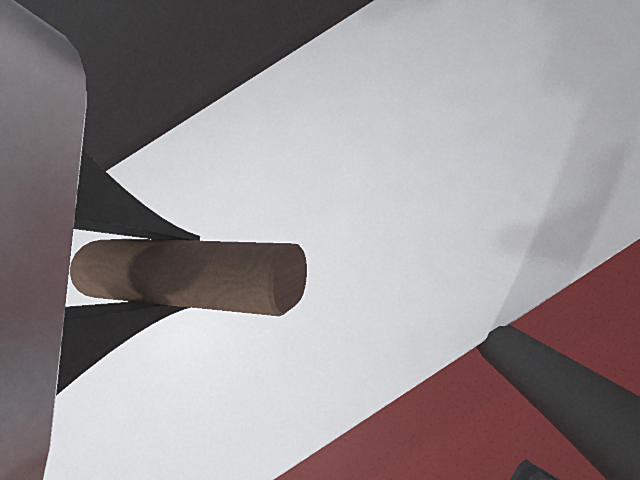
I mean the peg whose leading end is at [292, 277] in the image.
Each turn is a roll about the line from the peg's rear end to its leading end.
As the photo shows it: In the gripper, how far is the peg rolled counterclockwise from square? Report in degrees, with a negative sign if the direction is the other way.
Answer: 10

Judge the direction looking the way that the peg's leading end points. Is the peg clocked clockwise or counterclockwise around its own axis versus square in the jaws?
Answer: Clockwise

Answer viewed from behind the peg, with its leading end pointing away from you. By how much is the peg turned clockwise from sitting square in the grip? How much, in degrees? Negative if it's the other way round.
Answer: 10
